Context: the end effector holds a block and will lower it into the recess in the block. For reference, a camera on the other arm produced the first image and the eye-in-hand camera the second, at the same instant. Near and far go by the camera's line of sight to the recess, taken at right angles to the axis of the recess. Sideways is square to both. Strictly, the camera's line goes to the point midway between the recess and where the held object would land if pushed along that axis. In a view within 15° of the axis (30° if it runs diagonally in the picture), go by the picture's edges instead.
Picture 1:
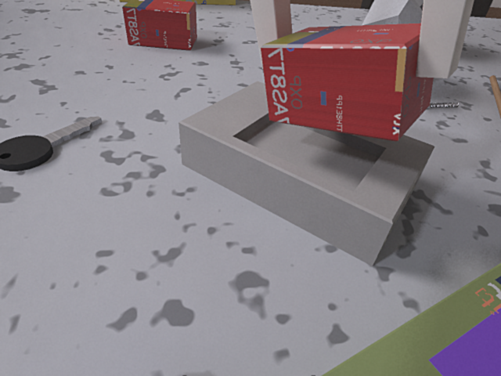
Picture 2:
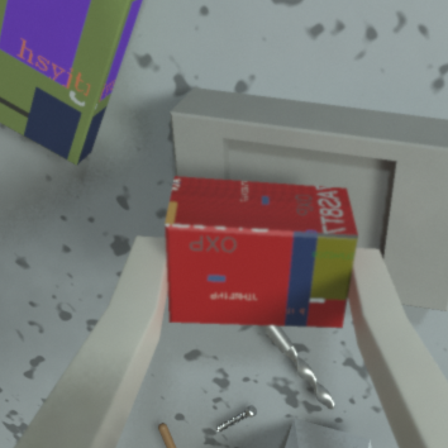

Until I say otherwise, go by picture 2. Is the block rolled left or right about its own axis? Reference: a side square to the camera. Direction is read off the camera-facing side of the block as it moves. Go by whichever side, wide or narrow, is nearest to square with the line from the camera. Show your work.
Across its leading end, its midline runs from (179, 223) to (336, 232)
Square to the camera, that would run from (179, 228) to (337, 227)
So it's rolled about 4° right
Answer: Right

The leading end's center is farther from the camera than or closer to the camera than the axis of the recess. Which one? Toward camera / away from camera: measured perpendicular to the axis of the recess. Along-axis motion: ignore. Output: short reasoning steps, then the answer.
Picture 2: leading end at (259, 228), recess at (306, 202)
Picture 1: leading end at (346, 115), recess at (310, 142)
Let g be the gap along the axis, d the offset away from picture 2's camera, and s the offset to the right in picture 2
s ≈ -8.9 mm
In picture 2 it looks 11.5 mm out along the axis: 0.5 g + 0.87 d + 0.04 s = 11.5
In picture 1 it looks 11.2 mm out along the axis: 0.85 g + 0.39 d + 0.35 s = 11.2
Solving: g = 14.4 mm, d = 5.4 mm
Answer: Farther

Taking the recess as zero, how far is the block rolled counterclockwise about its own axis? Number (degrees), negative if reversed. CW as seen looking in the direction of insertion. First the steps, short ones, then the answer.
Across its leading end, its midline runs from (179, 223) to (336, 232)
Matched to the recess, that would run from (179, 227) to (337, 228)
So it's rolled about 3° clockwise
Answer: -3

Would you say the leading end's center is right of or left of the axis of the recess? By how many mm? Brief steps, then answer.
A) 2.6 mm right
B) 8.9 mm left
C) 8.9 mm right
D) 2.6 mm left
Leading end at (259, 228), recess at (306, 202)
Gap along the axis ≈ 14.4 mm
Pushed straight in, it lands at (271, 203)
Its miss has a component of 31.1 px left
Scale that way ≈ 3.49 px/mm
Offset = 31.1 / 3.49 = 8.9 mm
Answer: B
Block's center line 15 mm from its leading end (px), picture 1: (347, 70)
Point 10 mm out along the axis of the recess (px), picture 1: (315, 118)
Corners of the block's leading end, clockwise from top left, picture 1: (273, 121), (312, 96), (426, 108), (396, 141)
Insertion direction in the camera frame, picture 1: [-0.08, 0.76, 0.65]
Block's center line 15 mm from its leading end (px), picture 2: (260, 258)
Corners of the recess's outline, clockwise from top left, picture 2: (222, 138), (396, 161), (383, 261), (227, 239)
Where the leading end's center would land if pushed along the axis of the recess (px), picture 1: (337, 150)

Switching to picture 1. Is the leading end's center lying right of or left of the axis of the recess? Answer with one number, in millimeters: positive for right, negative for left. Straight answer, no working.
10.3

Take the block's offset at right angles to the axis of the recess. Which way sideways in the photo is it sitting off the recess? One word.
right
